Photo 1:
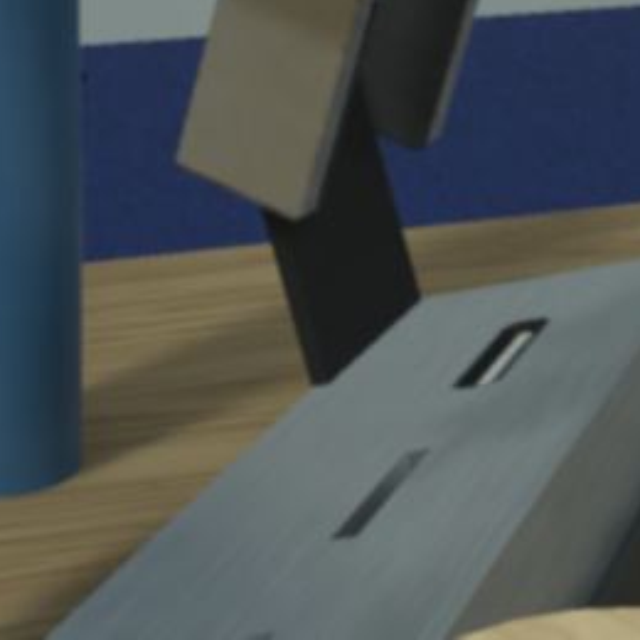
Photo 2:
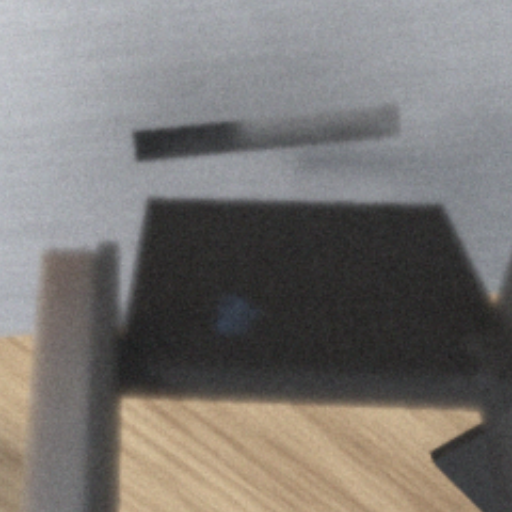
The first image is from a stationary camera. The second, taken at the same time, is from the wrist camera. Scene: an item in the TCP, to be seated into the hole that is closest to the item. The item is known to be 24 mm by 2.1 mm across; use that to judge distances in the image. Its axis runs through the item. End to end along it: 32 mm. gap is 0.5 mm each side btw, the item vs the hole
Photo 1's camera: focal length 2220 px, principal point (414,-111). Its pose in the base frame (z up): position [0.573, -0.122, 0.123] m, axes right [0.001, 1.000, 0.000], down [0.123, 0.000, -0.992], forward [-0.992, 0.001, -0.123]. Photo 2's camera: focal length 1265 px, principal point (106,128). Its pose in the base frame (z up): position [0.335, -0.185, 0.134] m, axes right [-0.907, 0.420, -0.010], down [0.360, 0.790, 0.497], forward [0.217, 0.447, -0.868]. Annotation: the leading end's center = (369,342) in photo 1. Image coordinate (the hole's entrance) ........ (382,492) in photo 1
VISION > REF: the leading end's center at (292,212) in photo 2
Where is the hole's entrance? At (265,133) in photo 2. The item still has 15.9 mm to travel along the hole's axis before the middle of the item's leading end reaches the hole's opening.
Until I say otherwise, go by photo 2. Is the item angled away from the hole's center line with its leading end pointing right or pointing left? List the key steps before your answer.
Leading end at (292,212)
30 mm back along its center line: (318,374)
If it were straight, that would be at (343,371)
The difference has a component of 25.0 px left
At about 16.9 px/mm, that's 25.0 / 16.9 = 1.5 mm
Its tail end leans asin(1.5 / 30) = 3° that way, so its leading end points right
Answer: Right
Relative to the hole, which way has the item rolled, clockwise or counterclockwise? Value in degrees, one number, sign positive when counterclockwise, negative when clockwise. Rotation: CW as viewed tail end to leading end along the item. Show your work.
Across its leading end, its midline runs from (147,208) to (441,215)
Matched to the hole, that would run from (148,223) to (441,200)
So it's rolled about 6° clockwise
Answer: -6
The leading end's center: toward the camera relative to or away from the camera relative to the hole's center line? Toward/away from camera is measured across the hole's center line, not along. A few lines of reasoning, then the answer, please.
Photo 2: leading end at (292,212), hole at (265,133)
Photo 1: leading end at (369,342), hole at (382,492)
Let g be the gap along the axis, d the offset away from photo 2's camera, and s the offset to the right in photo 2
s ≈ 0.2 mm
In photo 2 it looks 6.8 mm out along the axis: 0.27 g + 0.96 d = 6.8
In photo 1 it looks 15.1 mm out along the axis: 0.96 g - 0.06 d + 0.28 s = 15.1
Solving: g = 15.8 mm, d = 2.6 mm
Answer: Away
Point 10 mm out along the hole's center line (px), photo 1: (358,401)
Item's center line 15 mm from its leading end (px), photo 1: (331,207)
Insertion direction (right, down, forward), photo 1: [0.25, 0.97, 0.04]
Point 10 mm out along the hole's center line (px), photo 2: (275,163)
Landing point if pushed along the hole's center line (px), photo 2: (275,159)
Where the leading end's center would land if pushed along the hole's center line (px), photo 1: (407,486)
